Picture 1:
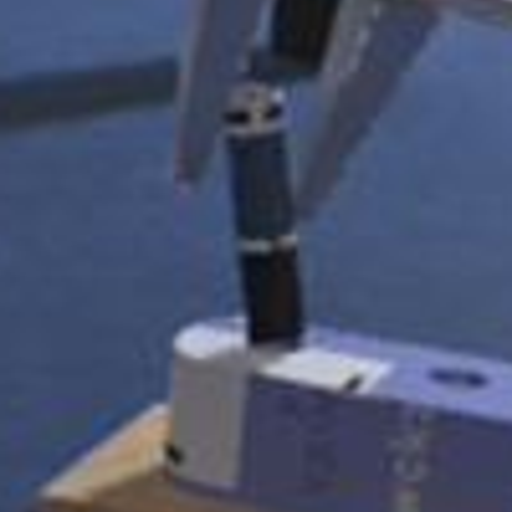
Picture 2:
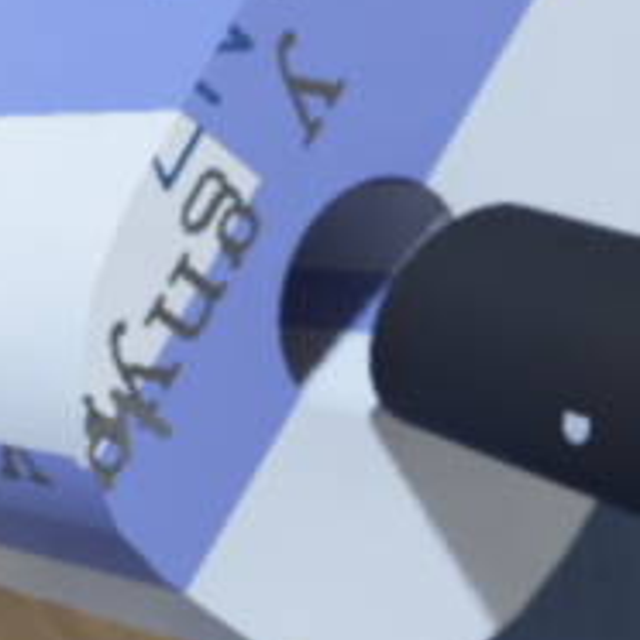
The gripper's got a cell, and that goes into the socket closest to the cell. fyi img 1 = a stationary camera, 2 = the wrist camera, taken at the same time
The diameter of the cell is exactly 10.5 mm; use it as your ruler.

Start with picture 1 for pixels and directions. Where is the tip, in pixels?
(276, 335)
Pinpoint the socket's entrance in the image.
(275, 343)
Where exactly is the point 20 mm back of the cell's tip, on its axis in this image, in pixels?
(264, 226)
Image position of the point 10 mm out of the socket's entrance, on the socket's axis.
(281, 289)
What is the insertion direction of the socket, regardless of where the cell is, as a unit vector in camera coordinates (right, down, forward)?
[-0.10, 0.98, 0.19]
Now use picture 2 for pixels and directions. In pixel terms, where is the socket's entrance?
(374, 298)
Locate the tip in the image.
(459, 314)
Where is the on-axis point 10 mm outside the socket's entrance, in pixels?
(585, 314)
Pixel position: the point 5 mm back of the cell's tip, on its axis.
(556, 347)
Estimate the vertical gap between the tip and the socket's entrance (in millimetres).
2.2
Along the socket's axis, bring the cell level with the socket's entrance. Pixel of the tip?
(416, 311)
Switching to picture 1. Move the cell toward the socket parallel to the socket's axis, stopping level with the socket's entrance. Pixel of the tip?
(275, 347)
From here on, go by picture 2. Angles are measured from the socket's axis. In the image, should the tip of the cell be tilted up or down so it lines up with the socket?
down
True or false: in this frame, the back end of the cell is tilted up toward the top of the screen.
False
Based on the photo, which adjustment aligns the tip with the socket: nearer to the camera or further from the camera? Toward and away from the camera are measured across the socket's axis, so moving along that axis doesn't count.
Nearer
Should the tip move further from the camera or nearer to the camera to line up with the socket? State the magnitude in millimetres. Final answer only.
2.7 mm nearer
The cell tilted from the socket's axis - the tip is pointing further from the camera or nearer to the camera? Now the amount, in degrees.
1° further
